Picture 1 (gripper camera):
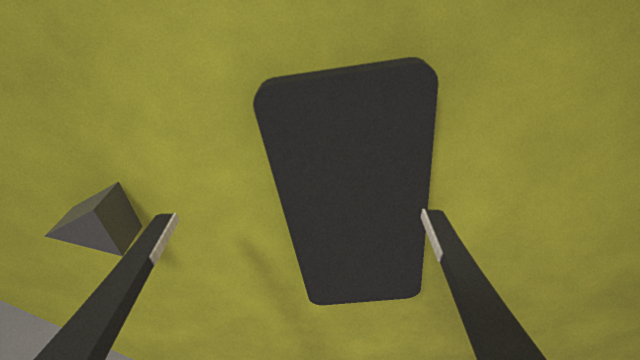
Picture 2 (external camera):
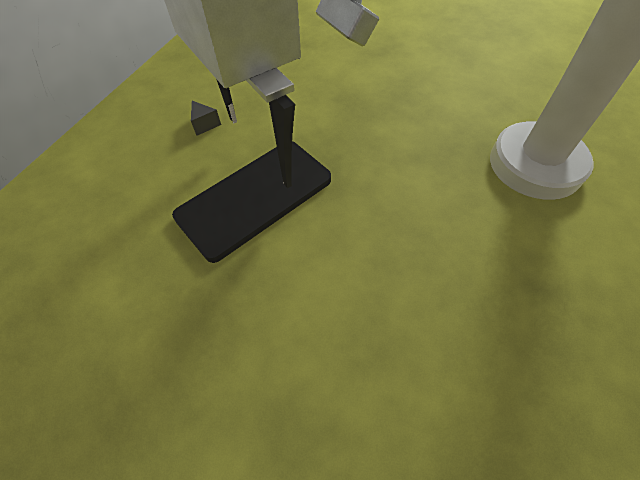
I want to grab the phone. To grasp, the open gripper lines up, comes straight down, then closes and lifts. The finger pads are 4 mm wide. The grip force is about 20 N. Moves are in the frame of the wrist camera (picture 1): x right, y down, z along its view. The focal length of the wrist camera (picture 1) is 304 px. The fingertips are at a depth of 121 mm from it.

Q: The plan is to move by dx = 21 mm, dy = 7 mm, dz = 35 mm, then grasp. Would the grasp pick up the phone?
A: Yes.

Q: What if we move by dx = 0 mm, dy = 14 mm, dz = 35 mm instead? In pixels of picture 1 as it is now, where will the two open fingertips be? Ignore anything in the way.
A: (209, 236) and (398, 233)

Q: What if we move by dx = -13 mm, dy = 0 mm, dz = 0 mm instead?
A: (145, 216) and (388, 212)
